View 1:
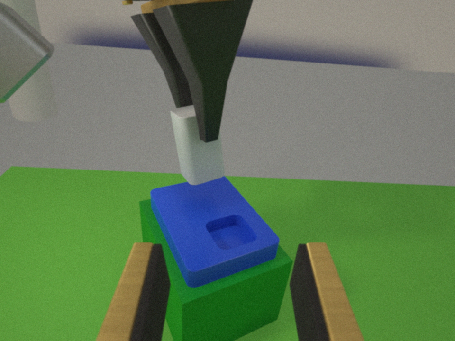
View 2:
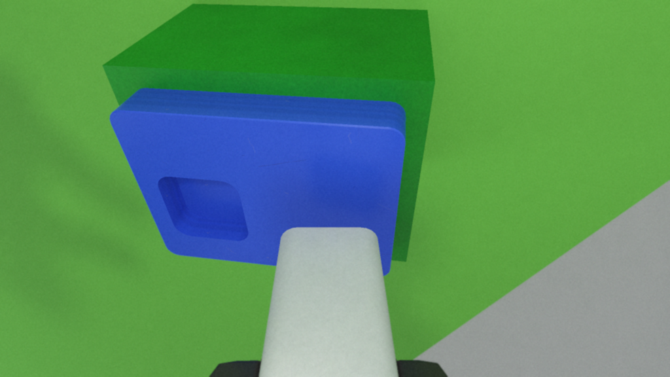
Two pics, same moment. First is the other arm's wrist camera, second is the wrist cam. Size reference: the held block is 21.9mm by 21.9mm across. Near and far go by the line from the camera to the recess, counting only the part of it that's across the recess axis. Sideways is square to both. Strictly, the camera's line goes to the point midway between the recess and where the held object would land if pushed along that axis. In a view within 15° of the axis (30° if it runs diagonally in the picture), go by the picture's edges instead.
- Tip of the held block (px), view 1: [202, 174]
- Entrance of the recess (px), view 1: [230, 230]
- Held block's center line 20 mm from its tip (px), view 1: [198, 143]
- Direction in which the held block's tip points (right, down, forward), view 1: [0.09, 0.89, 0.44]
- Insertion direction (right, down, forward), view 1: [-0.08, 0.85, 0.52]
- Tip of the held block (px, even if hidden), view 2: [329, 262]
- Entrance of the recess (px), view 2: [204, 210]
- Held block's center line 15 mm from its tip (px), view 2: [329, 314]
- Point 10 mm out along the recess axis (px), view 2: [189, 237]
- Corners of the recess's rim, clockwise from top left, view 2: [153, 175], [236, 182], [250, 242], [177, 234]
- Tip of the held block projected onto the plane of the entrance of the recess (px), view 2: [337, 220]
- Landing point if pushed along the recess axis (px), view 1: [202, 193]
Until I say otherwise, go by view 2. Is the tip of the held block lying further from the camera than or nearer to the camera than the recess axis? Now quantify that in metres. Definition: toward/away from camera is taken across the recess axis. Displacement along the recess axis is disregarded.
0.015 m nearer
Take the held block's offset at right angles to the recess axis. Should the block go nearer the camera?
No
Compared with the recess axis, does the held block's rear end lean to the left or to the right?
Right
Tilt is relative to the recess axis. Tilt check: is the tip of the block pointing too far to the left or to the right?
left
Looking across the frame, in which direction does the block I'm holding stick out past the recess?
To the right.
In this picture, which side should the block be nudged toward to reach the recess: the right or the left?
It should be nudged toward the left.
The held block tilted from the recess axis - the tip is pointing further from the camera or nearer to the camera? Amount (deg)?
9 degrees further
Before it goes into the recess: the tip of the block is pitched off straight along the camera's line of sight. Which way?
Away from the lens
